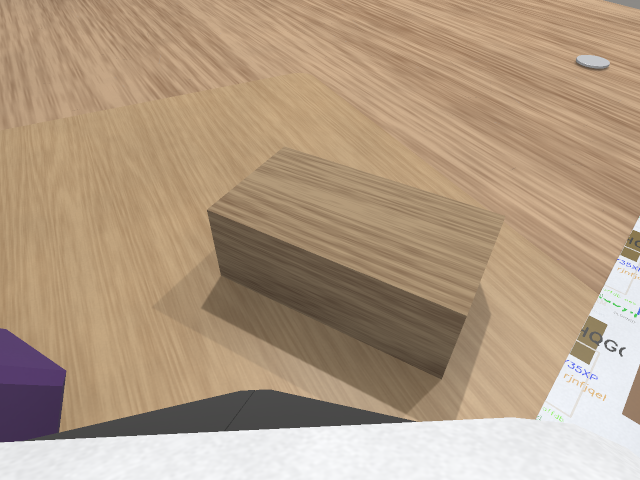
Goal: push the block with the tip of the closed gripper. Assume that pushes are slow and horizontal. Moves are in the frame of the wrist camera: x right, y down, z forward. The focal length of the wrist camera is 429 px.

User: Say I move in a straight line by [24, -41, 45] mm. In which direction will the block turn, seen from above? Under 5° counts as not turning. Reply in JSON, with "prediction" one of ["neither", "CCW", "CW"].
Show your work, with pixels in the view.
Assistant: The push goes from [256, 408] to [345, 237].
In the view, it goes mostly up.
The center of mass is at [352, 248]. Projected to the push's height, it's at [354, 227].
The push's line passes through the center of mass.
Pushing up, through the center of mass, slides it with almost no turn.
Answer: {"prediction": "neither"}
